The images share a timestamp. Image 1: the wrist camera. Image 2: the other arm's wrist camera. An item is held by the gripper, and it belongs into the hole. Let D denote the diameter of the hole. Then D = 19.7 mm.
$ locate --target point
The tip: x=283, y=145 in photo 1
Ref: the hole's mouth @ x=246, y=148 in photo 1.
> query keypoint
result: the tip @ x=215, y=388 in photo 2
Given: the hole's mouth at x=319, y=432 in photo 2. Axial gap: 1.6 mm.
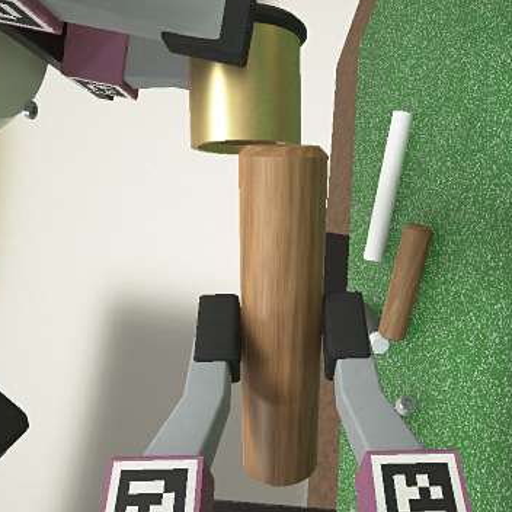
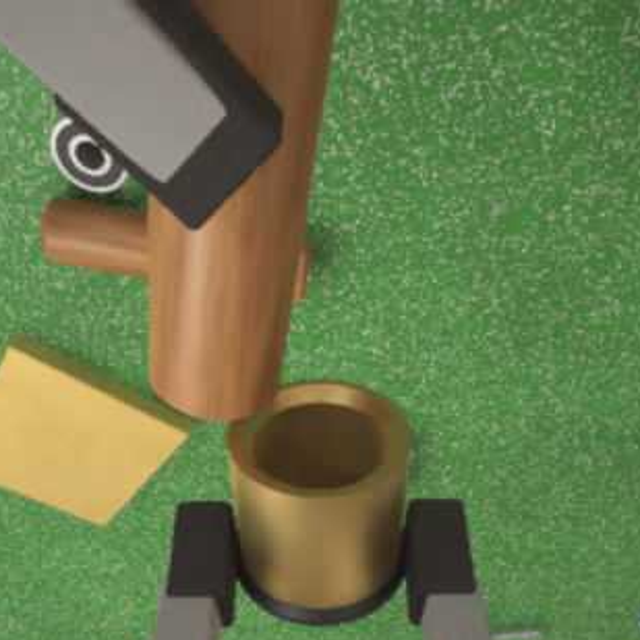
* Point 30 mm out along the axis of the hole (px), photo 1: x=248, y=269
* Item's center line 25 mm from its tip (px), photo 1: x=282, y=258
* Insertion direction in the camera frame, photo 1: [-0.01, -0.99, -0.12]
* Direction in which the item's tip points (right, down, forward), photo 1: [0.01, -0.96, -0.29]
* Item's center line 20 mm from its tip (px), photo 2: x=224, y=266
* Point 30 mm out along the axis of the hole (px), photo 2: x=317, y=229
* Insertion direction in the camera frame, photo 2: [0.00, 0.71, 0.71]
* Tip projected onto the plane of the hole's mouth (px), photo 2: x=216, y=397
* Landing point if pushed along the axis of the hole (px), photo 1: x=283, y=137

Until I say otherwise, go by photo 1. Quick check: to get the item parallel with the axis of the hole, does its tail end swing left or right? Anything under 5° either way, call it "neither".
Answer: neither

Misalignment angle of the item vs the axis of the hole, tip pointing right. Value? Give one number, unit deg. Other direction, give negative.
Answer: 1

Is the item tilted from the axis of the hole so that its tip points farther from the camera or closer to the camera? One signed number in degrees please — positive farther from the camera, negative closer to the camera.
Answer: -10

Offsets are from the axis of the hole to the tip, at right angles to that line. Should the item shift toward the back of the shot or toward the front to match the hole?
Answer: Toward the back

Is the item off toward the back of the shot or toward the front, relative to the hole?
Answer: Toward the front

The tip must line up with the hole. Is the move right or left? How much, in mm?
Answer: 8.5 mm left

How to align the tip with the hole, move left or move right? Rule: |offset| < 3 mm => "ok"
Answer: Left

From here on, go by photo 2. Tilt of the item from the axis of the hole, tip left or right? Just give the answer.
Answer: Left

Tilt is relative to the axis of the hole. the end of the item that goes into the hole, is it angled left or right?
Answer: left

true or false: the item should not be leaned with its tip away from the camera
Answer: true
